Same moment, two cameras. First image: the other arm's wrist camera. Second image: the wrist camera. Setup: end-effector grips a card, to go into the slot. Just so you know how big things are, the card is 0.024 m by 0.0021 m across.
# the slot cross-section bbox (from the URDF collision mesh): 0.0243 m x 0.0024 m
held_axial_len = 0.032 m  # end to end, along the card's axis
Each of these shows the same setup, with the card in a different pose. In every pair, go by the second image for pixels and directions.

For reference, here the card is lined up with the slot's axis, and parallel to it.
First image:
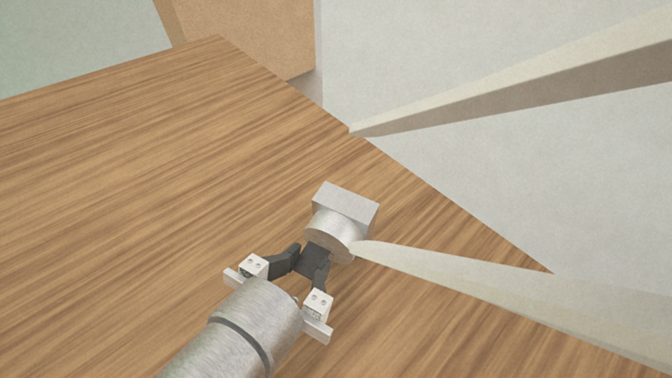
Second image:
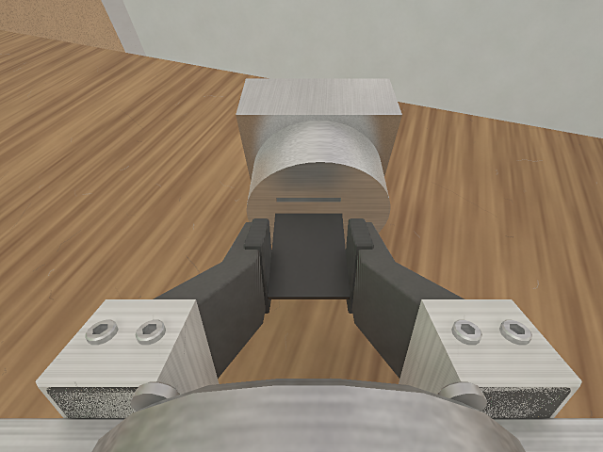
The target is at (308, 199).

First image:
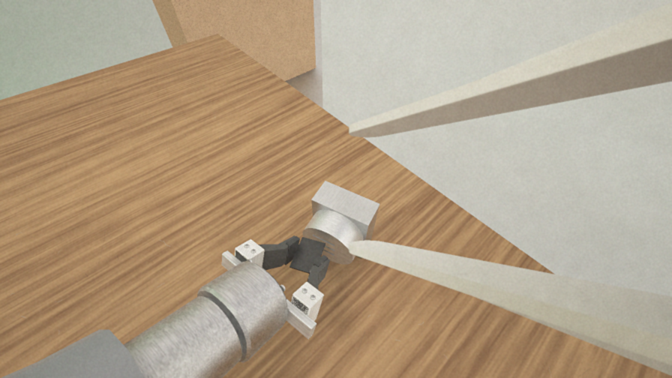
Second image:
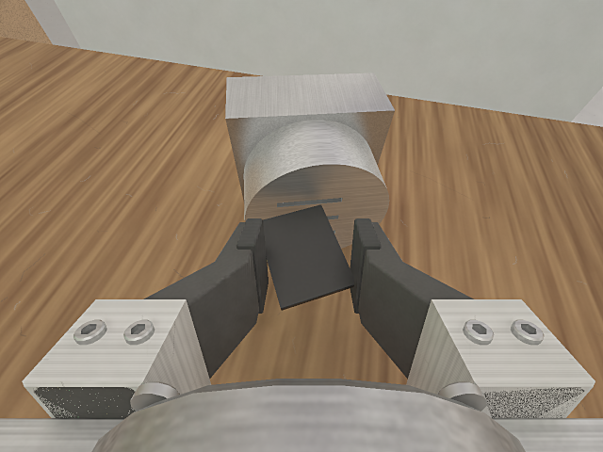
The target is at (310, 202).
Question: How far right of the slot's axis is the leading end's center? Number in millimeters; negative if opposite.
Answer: -8.1
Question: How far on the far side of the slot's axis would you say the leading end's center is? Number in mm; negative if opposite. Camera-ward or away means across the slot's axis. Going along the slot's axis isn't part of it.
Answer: -0.9
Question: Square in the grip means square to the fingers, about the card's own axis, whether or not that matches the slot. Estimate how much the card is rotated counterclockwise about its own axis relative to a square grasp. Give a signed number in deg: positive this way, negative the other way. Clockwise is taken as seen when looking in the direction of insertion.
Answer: -1
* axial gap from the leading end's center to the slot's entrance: 4.6 mm

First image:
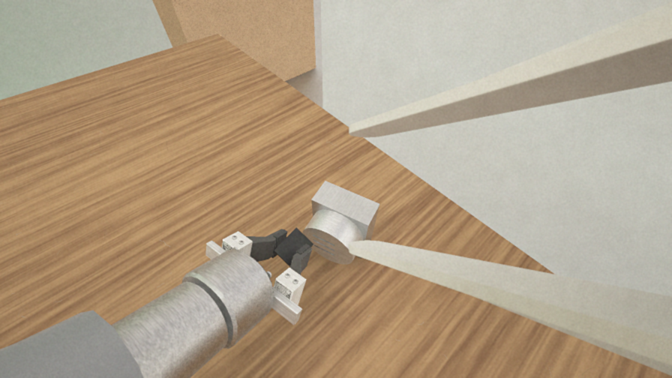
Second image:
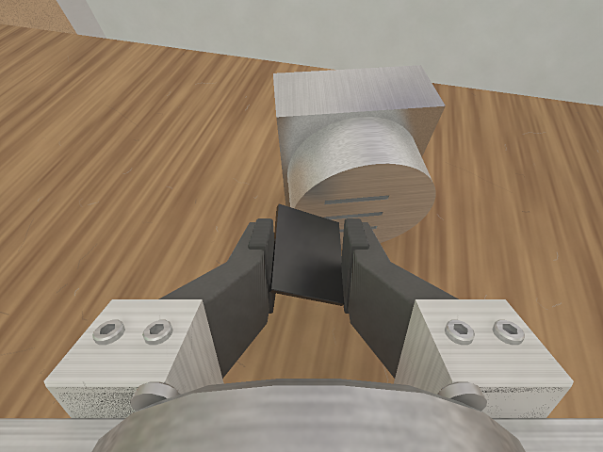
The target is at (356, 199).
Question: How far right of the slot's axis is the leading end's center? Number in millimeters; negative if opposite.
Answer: -18.3
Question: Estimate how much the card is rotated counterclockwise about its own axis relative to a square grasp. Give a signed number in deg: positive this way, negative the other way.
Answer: -26
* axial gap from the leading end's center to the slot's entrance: 4.6 mm

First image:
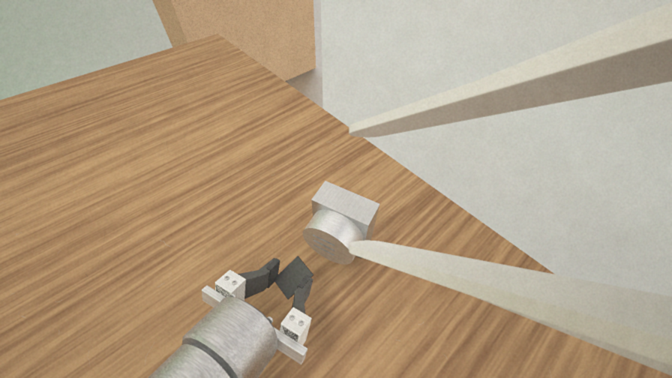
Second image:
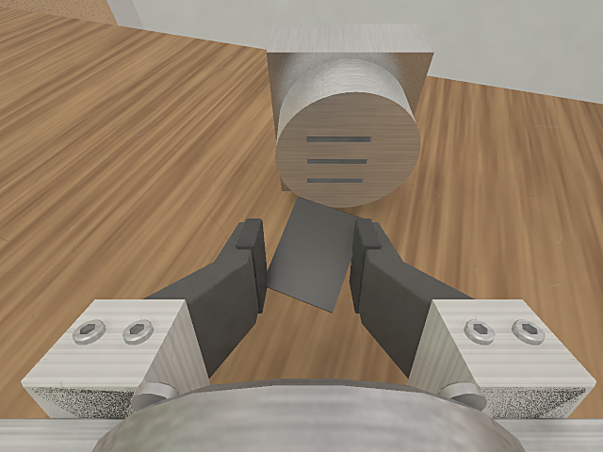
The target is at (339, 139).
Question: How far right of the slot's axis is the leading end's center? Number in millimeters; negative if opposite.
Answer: -4.9
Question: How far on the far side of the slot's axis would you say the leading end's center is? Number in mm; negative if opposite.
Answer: 7.0
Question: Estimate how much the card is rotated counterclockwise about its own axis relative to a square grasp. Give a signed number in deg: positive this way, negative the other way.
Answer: 4
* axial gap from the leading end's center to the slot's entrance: 27.4 mm

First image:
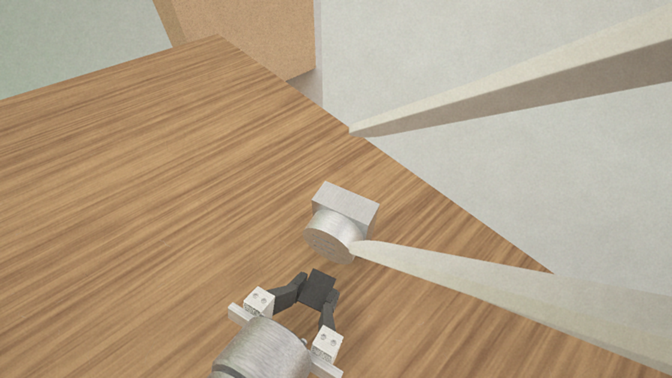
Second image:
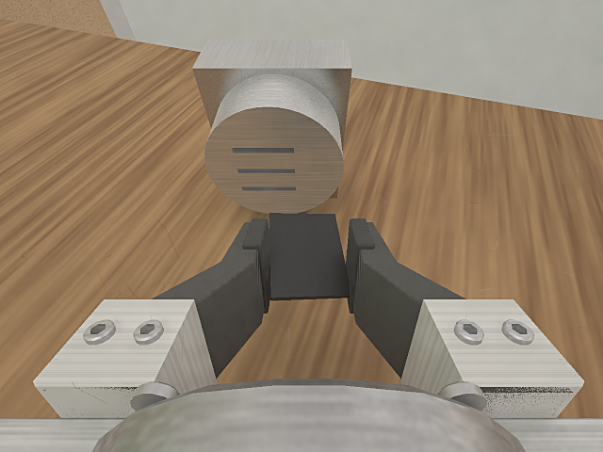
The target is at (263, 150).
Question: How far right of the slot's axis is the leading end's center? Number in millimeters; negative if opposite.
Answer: 16.6
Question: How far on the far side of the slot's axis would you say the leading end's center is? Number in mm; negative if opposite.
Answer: 6.3
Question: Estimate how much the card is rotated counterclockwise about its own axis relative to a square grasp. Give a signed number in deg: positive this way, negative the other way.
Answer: -8
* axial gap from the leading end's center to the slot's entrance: 25.7 mm
